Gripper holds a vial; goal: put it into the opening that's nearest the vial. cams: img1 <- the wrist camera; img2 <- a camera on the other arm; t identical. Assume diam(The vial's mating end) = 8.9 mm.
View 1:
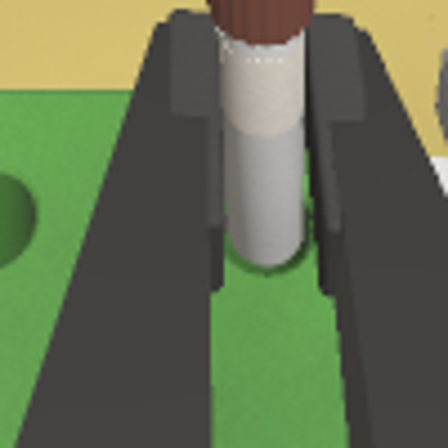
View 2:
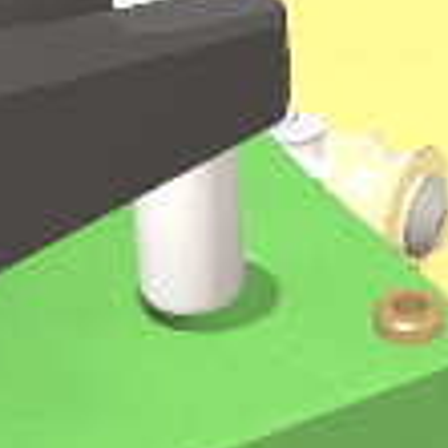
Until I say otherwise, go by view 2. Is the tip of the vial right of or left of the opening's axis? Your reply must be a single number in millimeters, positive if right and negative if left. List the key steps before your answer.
Tip at (193, 288), opening at (211, 288)
Gap along the axis ≈ 0.6 mm
Pushed straight in, it lands at (193, 294)
Its miss has a component of 17.9 px left
Scale that way ≈ 11.78 px/mm
Offset = 17.9 / 11.78 = 1.5 mm
Answer: -1.5

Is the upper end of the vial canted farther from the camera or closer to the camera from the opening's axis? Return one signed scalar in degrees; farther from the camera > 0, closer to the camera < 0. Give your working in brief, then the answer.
If it were straight, the vial would be seen about 57° from end-on
It's seen about 59° from end-on
Its upper end leans 59 - 57 = 2° farther from the camera, so its tip points closer to the camera
Answer: 2
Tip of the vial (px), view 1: (264, 230)
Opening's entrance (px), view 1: (262, 219)
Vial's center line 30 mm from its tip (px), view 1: (261, 48)
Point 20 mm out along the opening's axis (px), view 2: (200, 79)
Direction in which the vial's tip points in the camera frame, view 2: [0.04, 0.94, 0.33]
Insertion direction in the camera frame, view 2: [0.01, 0.93, 0.36]
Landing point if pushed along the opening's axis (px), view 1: (264, 233)
